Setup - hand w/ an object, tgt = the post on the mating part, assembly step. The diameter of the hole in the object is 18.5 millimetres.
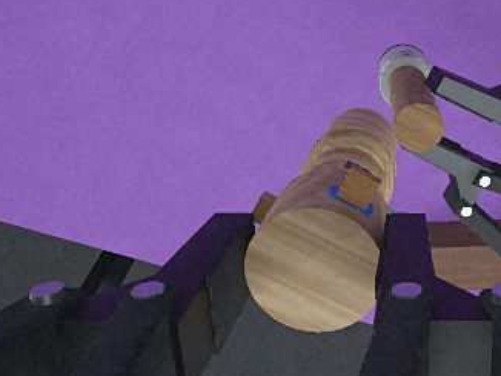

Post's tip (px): (419, 127)
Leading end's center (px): (361, 142)
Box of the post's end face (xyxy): [394, 103, 444, 151]
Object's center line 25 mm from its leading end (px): (351, 168)
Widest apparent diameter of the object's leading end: 72 px
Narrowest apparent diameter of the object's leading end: 68 px
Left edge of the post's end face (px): (394, 130)
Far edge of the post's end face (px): (421, 151)
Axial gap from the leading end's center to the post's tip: 11.4 mm
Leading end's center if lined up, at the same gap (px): (422, 137)
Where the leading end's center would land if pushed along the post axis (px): (361, 132)
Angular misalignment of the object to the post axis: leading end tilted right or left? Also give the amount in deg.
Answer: Right, 5.5 degrees
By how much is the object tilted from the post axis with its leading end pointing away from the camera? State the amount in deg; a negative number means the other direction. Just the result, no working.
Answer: 0.6
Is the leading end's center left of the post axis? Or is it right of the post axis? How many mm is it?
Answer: Left, 19.6 mm
